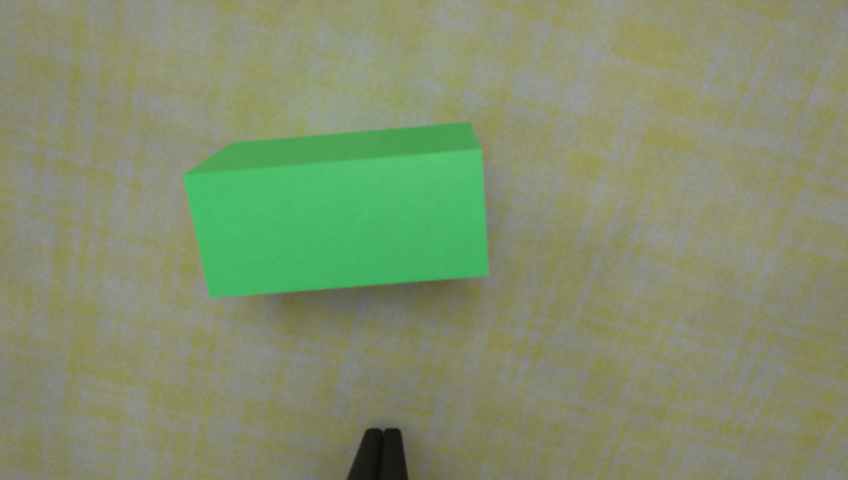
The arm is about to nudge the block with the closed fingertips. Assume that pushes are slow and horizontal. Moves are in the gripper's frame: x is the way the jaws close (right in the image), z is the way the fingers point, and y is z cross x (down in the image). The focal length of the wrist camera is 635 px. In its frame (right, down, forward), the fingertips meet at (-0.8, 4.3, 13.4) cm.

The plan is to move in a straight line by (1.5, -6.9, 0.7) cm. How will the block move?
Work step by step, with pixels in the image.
The push goes from (384, 442) to (455, 105).
In the image, it goes mostly up.
The center of mass is at (349, 203). Projected to the push's height, it's at (353, 193).
The push's line passes right of the center of mass.
Pushing up, right of the center of mass, turns it counterclockwise.
Answer: It slides, and turns counterclockwise by about 55° (seen from above).

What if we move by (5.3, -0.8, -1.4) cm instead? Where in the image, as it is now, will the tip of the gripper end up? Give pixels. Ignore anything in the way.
(665, 460)
